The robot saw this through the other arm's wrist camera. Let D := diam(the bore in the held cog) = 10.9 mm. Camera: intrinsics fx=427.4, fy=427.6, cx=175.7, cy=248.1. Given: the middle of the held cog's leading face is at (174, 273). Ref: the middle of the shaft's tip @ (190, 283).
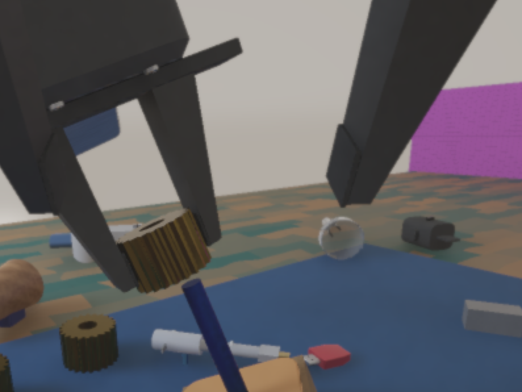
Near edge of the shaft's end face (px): (192, 285)
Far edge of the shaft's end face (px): (189, 280)
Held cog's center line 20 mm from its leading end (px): (153, 227)
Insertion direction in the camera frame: [0.39, 0.90, 0.19]
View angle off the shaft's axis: 74 degrees
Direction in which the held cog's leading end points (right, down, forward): [0.41, 0.89, 0.20]
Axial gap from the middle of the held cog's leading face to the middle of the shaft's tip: 0.0053 m
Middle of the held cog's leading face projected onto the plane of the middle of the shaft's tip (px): (179, 285)
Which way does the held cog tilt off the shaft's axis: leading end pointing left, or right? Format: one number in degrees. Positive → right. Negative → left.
1
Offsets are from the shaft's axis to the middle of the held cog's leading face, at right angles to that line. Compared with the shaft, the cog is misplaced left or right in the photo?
Left
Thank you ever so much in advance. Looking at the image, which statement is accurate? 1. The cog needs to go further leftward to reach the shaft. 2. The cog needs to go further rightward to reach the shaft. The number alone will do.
2
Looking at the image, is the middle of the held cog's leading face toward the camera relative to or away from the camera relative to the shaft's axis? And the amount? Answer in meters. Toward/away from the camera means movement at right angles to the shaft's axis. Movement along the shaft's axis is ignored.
Away, 0.0032 m
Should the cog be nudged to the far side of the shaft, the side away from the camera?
No
